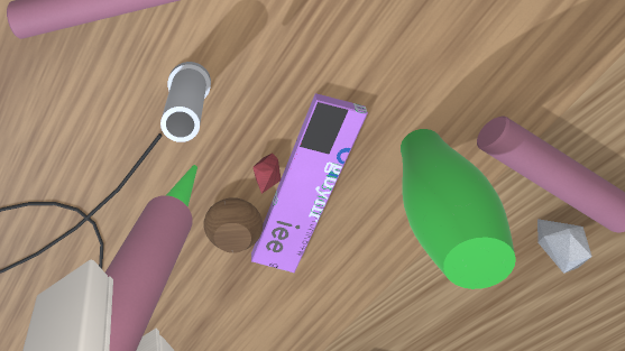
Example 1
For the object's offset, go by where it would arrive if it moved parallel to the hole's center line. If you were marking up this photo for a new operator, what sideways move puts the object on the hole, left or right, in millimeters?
Left, 9.1 mm
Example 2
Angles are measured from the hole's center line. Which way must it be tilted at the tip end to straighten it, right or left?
left
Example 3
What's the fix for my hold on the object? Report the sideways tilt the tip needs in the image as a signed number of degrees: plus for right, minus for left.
-9°
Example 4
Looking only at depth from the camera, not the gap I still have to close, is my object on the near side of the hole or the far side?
It's on the far side.
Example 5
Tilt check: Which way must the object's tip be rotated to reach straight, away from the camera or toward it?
The tip must be rotated 4° toward the camera.
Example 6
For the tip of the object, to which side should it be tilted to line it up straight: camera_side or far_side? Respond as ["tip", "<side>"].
["tip", "camera_side"]
